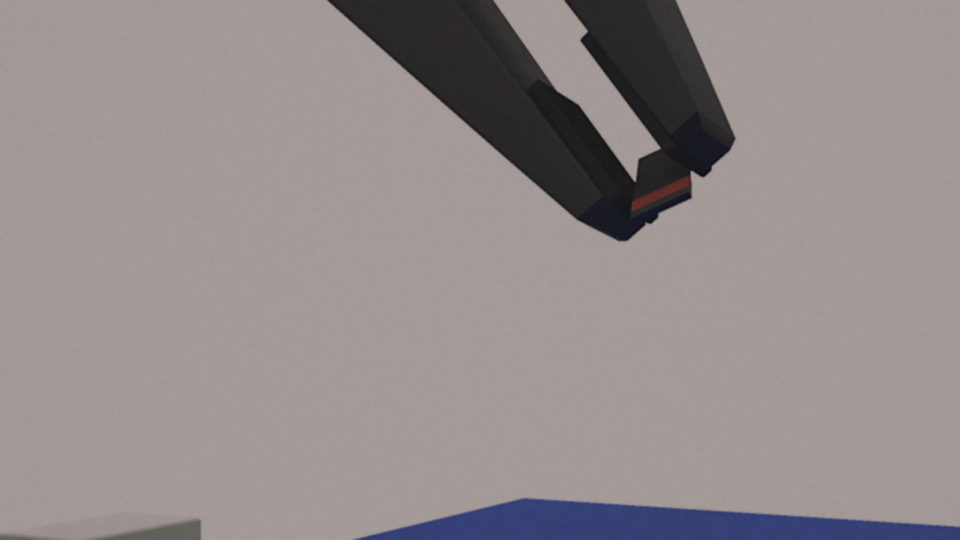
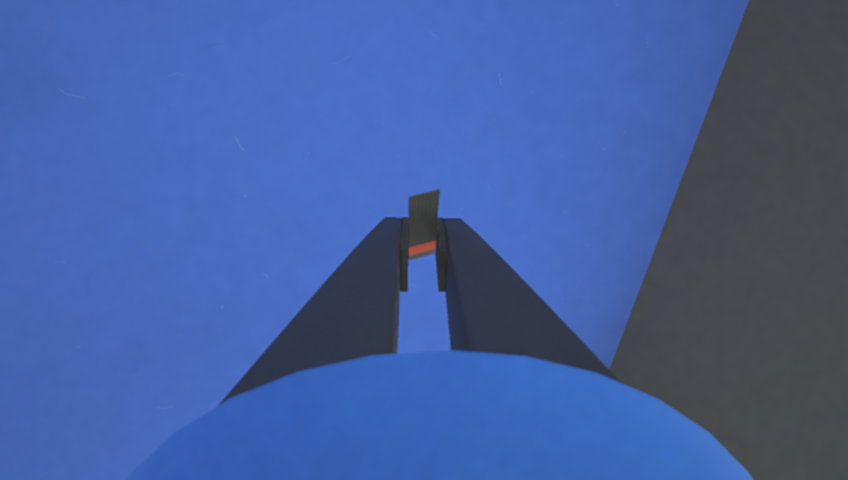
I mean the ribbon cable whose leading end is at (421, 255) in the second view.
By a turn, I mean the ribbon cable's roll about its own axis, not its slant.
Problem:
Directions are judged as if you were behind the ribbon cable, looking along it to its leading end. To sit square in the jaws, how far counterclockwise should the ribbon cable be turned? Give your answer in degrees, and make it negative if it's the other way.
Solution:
-17
